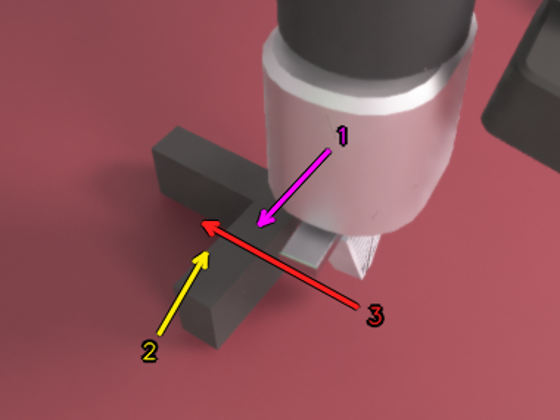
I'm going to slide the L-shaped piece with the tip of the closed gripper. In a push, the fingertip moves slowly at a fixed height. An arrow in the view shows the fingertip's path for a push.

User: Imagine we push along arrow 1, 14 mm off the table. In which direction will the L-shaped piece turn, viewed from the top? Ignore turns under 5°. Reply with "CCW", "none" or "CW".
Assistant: CW
